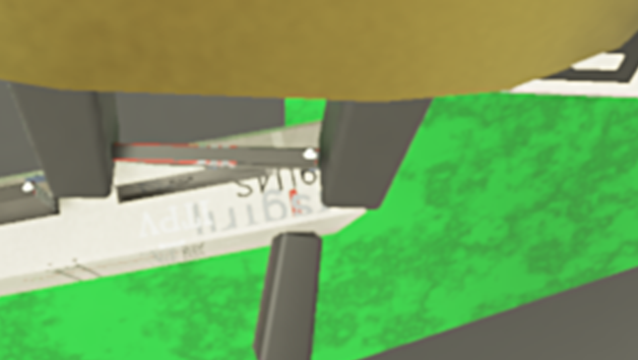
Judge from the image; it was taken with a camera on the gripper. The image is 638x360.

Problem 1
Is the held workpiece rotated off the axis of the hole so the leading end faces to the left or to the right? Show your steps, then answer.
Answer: Leading end at (239, 161)
30 mm back along its center line: (214, 155)
If it were straight, that would be at (249, 118)
The difference has a component of 34.4 px to the left
At about 8.54 px/mm, that's 34.4 / 8.54 = 4.0 mm
Its rear end leans asin(4.0 / 30) = 8° that way, so its leading end points to the right
=> right
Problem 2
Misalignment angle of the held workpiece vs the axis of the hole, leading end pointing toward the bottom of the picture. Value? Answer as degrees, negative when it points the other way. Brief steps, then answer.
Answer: Leading end at (239, 161)
30 mm back along its center line: (214, 155)
If it were straight, that would be at (249, 118)
The difference has a component of 36.0 px toward the bottom of the picture
At about 8.37 px/mm, that's 36.0 / 8.37 = 4.3 mm
Its rear end leans asin(4.3 / 30) = 8° that way, so its leading end points toward the top of the picture
=> -8
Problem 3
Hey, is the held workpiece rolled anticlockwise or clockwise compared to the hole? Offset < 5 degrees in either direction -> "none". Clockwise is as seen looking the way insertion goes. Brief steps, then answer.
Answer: Across its leading end, its midline runs from (239, 168) to (239, 154)
Matched to the hole, that would run from (240, 168) to (237, 154)
So it's rolled about 13° clockwise
=> clockwise
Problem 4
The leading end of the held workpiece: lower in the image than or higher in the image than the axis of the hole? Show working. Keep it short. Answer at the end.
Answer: Leading end at (239, 161), hole at (194, 180)
Gap along the axis ≈ 8.3 mm
Pushed straight in, it lands at (237, 170)
Its miss has a component of 9.9 px toward the top of the picture
Scale that way ≈ 6.29 px/mm
Offset = 9.9 / 6.29 = 1.6 mm
=> higher
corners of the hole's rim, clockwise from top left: (114, 185), (271, 156), (275, 175), (117, 204)
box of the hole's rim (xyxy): [114, 156, 275, 204]
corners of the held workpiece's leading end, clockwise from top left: (159, 152), (320, 156), (320, 171), (159, 166)
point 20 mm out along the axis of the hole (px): (193, 158)
